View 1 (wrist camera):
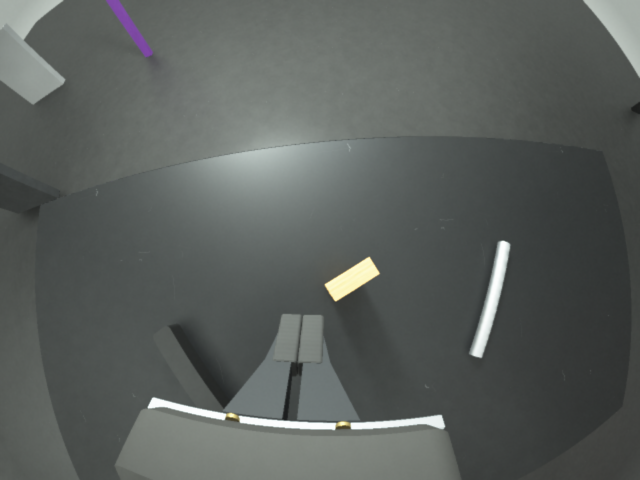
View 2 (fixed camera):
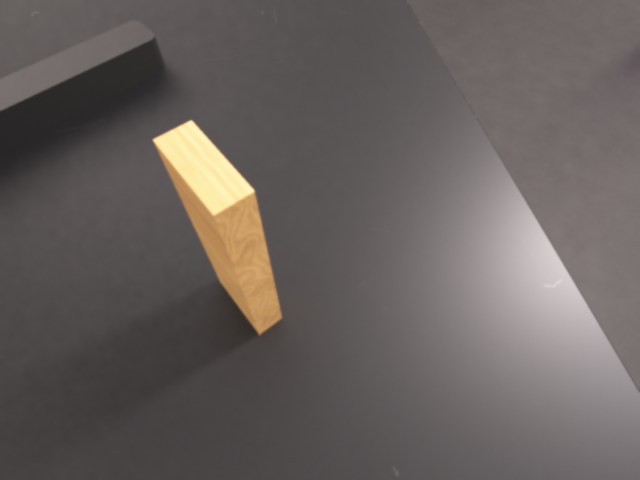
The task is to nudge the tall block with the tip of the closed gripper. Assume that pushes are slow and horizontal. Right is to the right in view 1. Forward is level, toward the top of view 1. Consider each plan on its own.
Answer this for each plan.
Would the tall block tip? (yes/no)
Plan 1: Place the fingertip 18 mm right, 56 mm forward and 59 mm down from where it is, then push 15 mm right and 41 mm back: yes
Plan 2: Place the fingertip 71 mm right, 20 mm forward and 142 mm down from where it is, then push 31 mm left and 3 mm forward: no
